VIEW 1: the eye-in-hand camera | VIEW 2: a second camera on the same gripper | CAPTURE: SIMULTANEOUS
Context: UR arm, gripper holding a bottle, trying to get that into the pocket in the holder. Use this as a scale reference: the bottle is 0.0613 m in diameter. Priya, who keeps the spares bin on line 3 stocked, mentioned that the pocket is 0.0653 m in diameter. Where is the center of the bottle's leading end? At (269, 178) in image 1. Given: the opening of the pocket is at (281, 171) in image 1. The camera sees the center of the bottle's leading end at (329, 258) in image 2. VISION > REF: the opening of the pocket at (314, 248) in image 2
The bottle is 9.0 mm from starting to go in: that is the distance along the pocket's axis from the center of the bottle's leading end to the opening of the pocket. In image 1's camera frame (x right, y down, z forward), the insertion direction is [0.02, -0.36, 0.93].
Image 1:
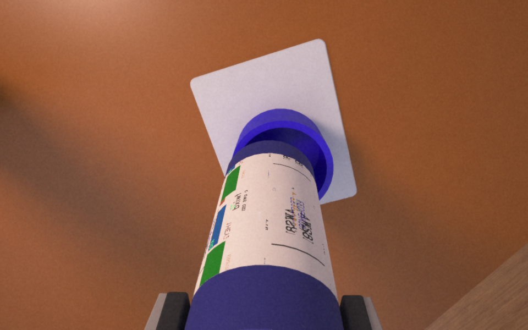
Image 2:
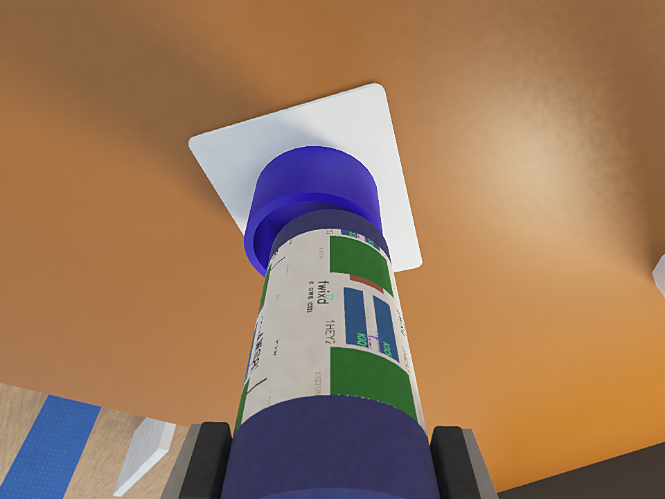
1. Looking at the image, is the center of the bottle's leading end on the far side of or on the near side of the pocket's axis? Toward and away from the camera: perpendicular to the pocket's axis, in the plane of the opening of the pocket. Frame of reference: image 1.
far side
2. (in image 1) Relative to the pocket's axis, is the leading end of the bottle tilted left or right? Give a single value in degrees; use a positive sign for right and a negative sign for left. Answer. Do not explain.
1.1
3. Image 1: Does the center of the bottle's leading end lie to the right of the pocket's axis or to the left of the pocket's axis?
left
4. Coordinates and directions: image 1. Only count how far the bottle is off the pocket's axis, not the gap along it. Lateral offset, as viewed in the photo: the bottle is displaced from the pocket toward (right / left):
Left
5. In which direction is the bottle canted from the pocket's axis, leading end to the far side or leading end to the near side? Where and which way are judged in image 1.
near side
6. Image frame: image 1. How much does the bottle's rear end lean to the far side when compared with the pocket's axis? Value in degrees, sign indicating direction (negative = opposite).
9.4
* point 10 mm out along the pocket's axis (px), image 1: (282, 176)
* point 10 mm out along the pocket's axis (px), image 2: (313, 262)
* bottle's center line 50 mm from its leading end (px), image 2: (330, 329)
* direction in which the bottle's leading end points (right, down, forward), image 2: [-0.01, -0.57, 0.82]
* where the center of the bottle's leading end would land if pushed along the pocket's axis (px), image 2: (330, 246)
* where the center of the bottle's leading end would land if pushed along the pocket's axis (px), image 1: (270, 173)
